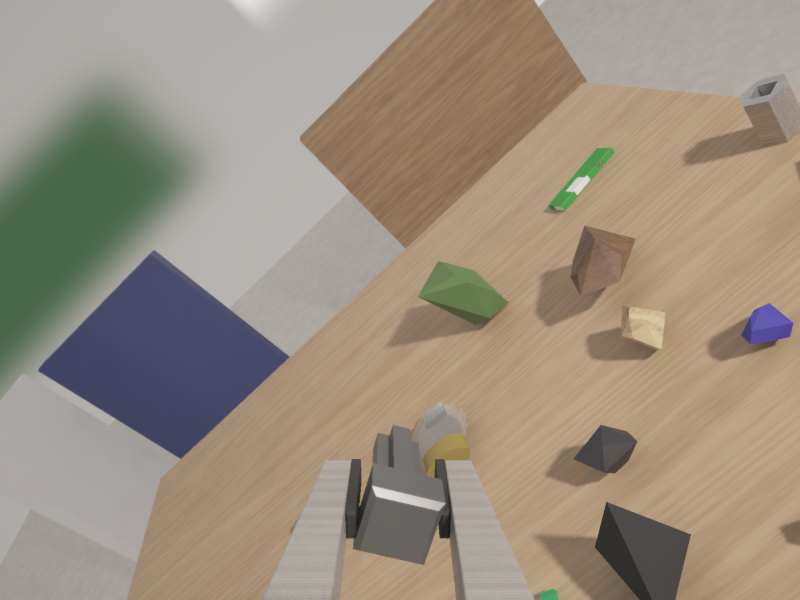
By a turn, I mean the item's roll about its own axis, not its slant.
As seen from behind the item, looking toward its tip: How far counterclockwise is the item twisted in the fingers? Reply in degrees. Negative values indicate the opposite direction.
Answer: -16
